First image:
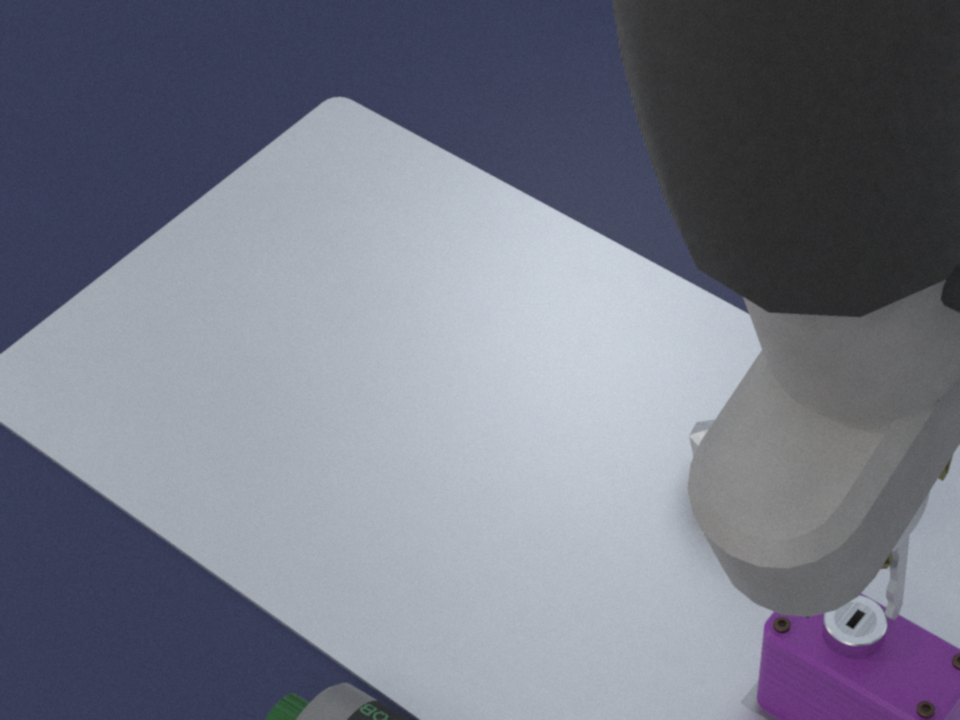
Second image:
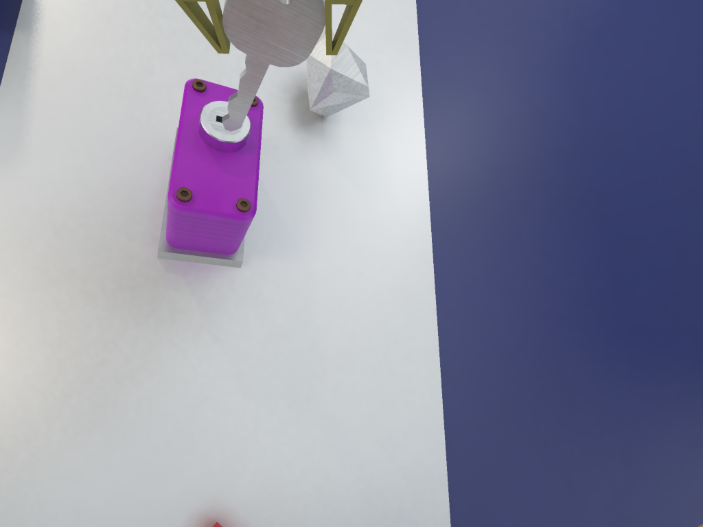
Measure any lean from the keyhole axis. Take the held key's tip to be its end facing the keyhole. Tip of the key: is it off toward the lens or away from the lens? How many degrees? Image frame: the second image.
Toward the lens, 8°
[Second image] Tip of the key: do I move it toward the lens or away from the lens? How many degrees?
Away from the lens, 8°
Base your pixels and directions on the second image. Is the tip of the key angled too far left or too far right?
Too far left
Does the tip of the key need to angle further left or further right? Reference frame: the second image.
Further right
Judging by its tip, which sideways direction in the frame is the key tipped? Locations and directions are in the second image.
Left
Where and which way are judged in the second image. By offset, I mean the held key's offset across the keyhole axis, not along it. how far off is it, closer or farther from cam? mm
closer, 11.3 mm
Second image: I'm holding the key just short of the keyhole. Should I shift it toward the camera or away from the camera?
I should shift it away from the camera.
